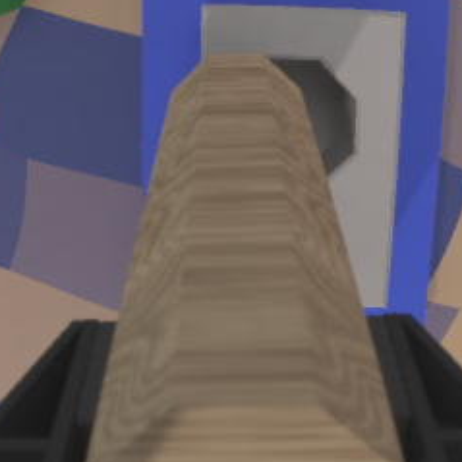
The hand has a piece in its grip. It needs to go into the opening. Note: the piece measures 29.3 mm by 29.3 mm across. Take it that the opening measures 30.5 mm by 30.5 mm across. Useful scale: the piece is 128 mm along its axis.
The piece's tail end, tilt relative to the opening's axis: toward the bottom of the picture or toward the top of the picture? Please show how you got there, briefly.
Tip at (236, 115)
50 mm back along its center line: (238, 200)
If it were straight, that would be at (233, 155)
The difference has a component of 45.9 px toward the bottom of the picture
At about 5.66 px/mm, that's 45.9 / 5.66 = 8.1 mm
Its tail end leans asin(8.1 / 50) = 9° that way, so its tip points toward the top of the picture
Answer: down
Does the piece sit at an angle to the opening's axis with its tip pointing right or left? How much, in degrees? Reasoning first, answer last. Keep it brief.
Tip at (236, 115)
50 mm back along its center line: (238, 200)
If it were straight, that would be at (233, 155)
The difference has a component of 5.4 px right
At about 5.81 px/mm, that's 5.4 / 5.81 = 0.9 mm
Its tail end leans asin(0.9 / 50) = 1° that way, so its tip points left
Answer: 1° left
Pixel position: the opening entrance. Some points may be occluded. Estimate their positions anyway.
(291, 124)
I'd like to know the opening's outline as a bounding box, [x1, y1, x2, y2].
[225, 59, 357, 188]
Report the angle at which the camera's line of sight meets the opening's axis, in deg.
9
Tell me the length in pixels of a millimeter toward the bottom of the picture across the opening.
4.2
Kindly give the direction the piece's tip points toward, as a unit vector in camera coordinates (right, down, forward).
[0.01, -0.48, 0.88]
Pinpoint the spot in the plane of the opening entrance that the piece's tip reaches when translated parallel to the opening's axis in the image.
(236, 114)
